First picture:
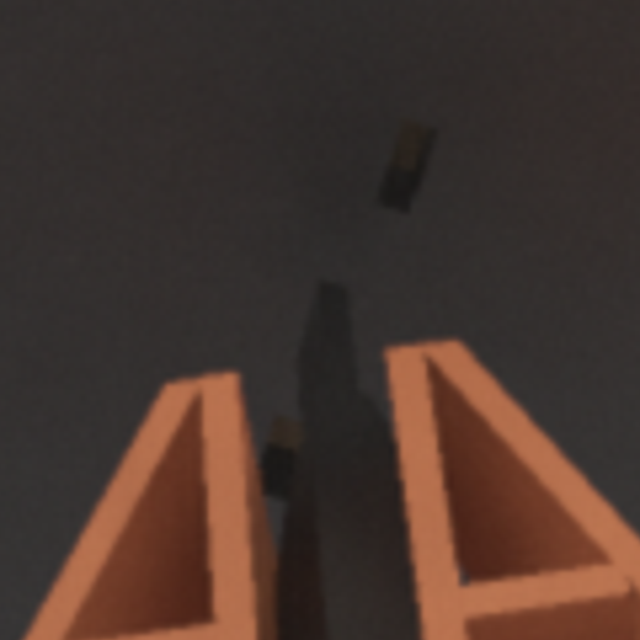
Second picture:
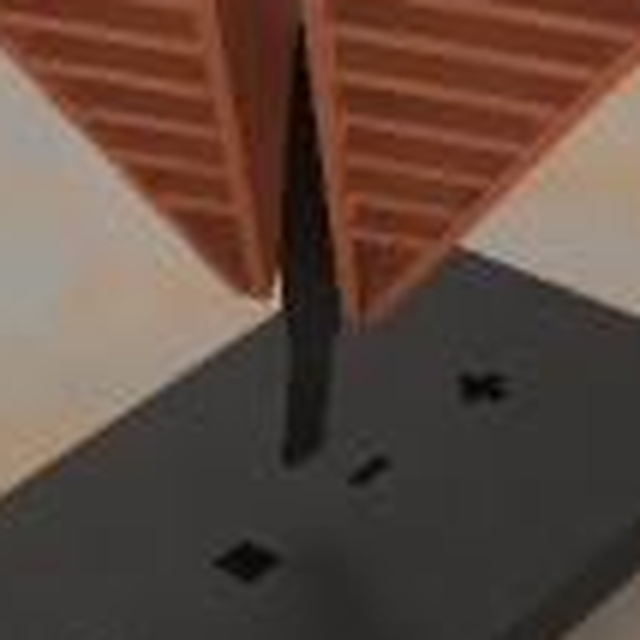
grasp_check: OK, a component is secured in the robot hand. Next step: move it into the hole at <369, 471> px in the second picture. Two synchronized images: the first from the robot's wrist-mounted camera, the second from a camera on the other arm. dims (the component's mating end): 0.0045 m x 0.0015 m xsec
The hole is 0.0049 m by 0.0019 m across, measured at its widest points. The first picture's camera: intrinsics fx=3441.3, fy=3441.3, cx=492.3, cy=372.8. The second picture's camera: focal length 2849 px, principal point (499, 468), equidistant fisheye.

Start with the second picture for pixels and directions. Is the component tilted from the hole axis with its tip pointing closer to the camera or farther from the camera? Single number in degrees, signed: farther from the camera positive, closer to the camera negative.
1

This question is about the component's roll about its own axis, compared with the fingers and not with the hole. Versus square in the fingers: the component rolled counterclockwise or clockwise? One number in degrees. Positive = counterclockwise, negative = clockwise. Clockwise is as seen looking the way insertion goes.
-23
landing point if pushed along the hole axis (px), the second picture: (303, 500)

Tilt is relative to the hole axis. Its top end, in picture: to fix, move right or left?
left
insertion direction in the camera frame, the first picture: [0.01, -0.41, 0.91]

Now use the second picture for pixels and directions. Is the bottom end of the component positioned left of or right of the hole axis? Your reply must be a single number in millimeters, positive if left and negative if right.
6.2

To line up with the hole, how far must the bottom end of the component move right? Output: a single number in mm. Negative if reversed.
6.2
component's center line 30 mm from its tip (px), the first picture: (346, 596)
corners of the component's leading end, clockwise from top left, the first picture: (317, 278), (347, 284), (325, 365), (296, 358)
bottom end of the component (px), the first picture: (321, 321)

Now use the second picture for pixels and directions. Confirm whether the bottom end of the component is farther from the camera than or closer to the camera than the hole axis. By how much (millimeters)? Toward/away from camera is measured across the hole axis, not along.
closer, 4.5 mm

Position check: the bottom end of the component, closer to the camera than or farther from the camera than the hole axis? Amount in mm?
closer, 4.5 mm
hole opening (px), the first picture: (407, 166)
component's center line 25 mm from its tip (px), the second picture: (323, 221)
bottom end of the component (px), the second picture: (302, 455)
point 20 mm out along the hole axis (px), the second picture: (368, 288)
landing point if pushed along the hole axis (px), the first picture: (327, 282)
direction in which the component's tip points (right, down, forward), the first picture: [-0.08, -0.40, 0.91]
